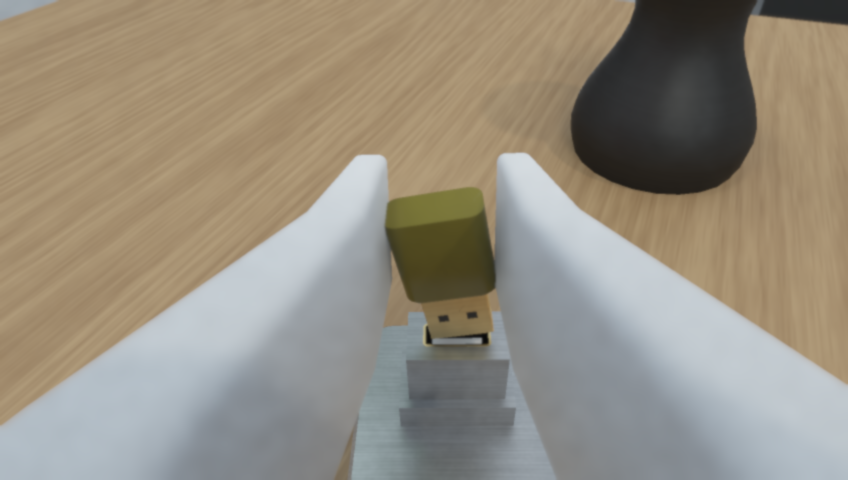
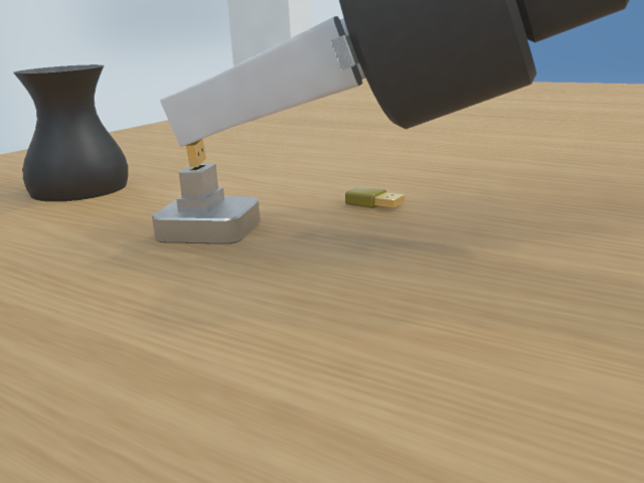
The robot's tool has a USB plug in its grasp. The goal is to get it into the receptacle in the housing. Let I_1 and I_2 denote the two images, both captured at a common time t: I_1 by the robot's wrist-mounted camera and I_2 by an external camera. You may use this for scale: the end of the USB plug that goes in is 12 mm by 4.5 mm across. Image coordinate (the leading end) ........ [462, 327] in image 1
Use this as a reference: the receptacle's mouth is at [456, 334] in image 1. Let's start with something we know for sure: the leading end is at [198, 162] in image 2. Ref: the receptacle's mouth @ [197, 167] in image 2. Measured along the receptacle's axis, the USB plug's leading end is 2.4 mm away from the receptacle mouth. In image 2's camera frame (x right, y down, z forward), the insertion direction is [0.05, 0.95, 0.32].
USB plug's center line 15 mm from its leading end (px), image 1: [448, 272]
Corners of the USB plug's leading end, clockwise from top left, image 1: [432, 321], [492, 314], [494, 332], [431, 339]
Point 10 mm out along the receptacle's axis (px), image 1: [457, 299]
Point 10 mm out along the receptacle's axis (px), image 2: [195, 148]
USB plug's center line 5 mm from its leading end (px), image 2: [196, 153]
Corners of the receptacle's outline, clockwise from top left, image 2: [188, 170], [197, 165], [206, 165], [197, 170]
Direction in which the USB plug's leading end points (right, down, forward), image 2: [0.09, 0.87, 0.48]
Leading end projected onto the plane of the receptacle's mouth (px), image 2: [198, 167]
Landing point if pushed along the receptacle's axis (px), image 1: [462, 335]

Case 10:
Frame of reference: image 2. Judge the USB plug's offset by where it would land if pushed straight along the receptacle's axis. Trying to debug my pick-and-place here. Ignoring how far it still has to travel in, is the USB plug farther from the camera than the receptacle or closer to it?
Farther

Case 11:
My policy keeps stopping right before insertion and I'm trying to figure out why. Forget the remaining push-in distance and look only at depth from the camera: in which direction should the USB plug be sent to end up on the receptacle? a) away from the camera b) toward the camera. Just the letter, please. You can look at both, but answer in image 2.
b

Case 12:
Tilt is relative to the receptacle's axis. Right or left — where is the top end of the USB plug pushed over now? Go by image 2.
It is pushed over to the left.

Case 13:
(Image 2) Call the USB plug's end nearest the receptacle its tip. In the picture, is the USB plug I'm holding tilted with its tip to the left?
No

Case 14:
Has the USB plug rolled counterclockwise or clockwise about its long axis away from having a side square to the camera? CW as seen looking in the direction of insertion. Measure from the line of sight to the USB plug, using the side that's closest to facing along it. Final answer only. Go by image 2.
Clockwise

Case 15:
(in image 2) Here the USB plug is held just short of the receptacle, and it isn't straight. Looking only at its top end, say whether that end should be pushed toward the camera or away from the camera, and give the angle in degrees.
Away from the camera, 9°

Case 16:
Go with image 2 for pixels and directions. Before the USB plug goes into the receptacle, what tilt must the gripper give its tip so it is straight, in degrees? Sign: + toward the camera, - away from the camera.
+9°
